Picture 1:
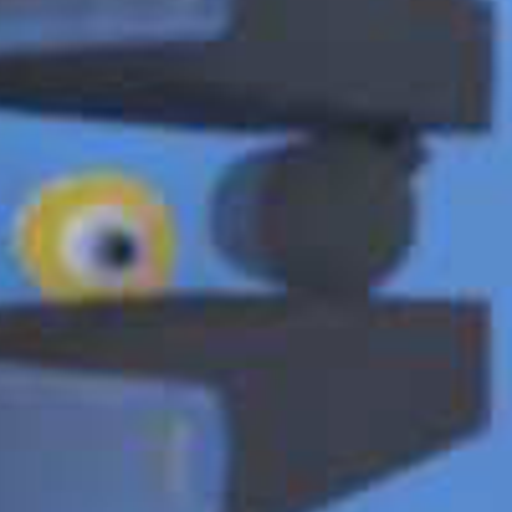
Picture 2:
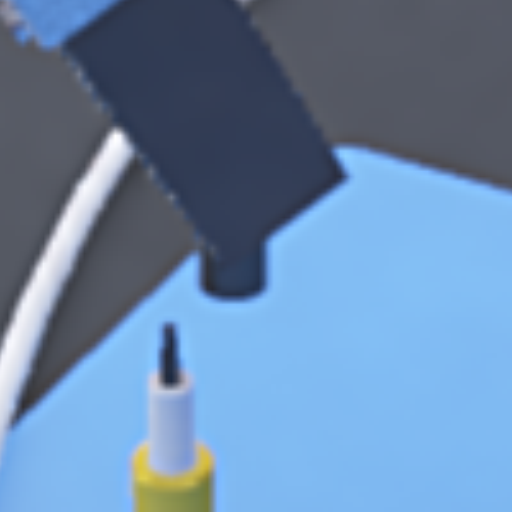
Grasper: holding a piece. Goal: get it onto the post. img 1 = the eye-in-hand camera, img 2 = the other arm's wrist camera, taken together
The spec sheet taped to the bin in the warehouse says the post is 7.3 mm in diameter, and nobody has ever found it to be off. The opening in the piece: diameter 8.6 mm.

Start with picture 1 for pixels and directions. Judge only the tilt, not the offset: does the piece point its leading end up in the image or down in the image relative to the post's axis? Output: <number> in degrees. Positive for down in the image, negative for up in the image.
0
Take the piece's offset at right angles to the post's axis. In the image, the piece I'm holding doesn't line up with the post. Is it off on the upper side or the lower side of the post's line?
upper
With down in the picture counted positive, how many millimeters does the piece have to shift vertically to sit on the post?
2.8 mm
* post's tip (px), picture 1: [123, 252]
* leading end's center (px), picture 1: [275, 215]
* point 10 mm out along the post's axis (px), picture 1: [133, 254]
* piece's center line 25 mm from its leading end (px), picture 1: [328, 216]
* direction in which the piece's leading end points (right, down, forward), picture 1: [-0.16, 0.00, 0.99]
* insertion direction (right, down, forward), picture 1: [-0.16, 0.00, 0.99]
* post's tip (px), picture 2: [169, 326]
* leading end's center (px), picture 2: [233, 283]
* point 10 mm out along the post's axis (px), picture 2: [167, 269]
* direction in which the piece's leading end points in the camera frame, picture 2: [-0.02, 0.81, 0.59]
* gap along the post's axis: 2.4 mm
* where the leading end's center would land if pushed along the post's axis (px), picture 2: [233, 296]
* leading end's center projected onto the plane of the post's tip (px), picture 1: [271, 215]
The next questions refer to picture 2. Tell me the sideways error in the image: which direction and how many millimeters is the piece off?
Right, 9.3 mm
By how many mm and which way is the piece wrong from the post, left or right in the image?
9.3 mm right
